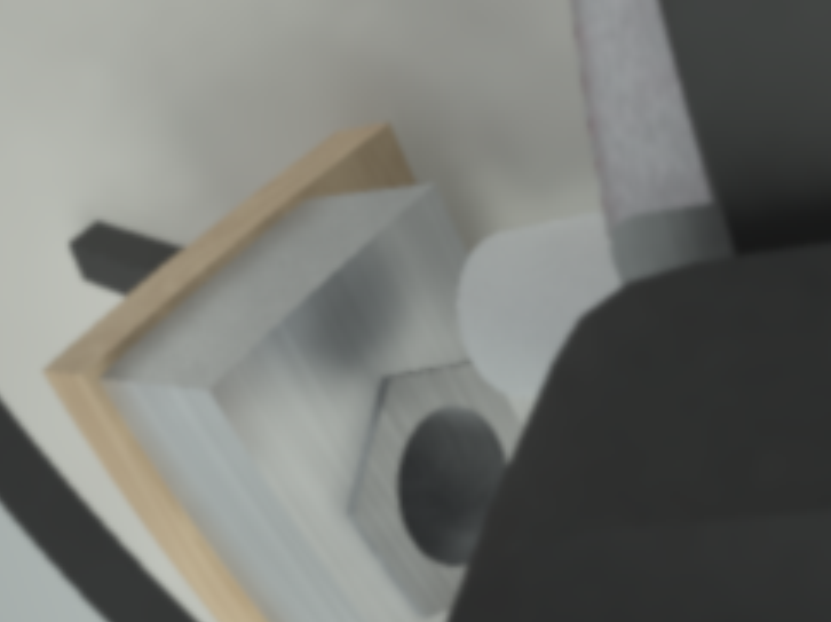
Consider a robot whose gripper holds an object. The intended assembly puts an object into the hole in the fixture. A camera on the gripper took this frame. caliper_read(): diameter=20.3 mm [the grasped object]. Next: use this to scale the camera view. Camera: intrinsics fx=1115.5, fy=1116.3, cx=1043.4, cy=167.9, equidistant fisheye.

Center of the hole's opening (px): x=455, y=486
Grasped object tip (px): x=518, y=314
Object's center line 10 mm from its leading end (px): x=576, y=305
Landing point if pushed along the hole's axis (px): x=437, y=315
